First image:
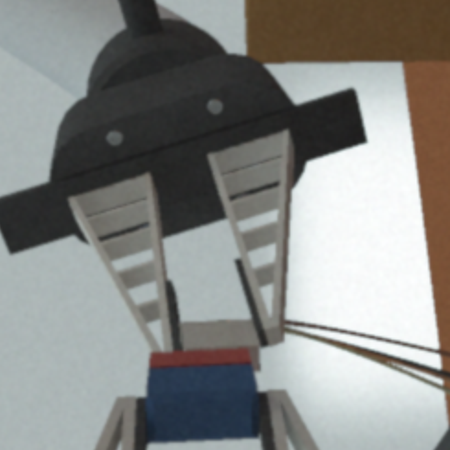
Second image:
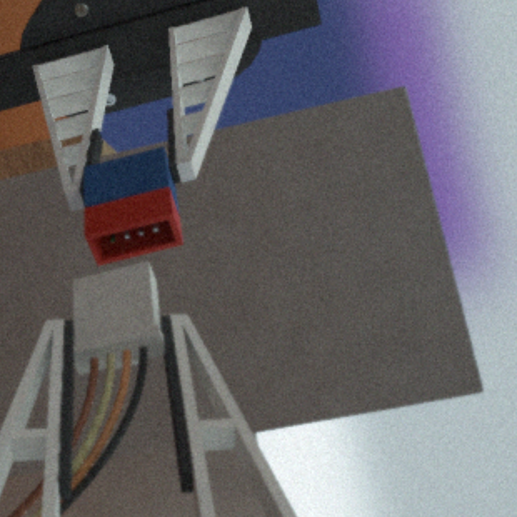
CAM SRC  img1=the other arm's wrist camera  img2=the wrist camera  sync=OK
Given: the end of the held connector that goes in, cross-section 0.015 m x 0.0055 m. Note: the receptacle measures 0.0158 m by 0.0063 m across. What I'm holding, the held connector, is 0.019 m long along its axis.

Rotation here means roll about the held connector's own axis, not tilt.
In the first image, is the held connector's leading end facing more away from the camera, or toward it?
toward
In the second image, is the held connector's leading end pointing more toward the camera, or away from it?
away
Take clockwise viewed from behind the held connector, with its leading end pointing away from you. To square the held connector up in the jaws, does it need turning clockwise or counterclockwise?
clockwise
